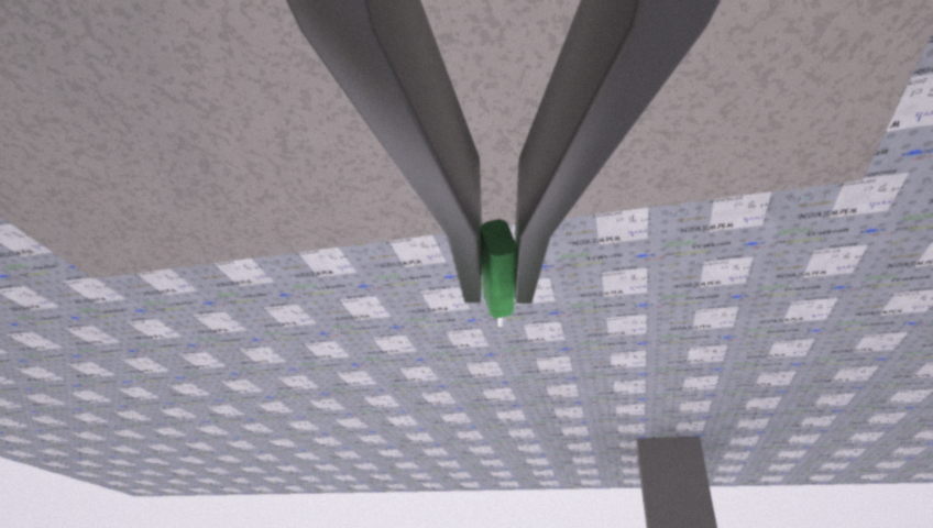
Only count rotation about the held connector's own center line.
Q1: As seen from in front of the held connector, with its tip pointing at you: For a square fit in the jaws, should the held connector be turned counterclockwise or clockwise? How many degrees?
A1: counterclockwise, 17°
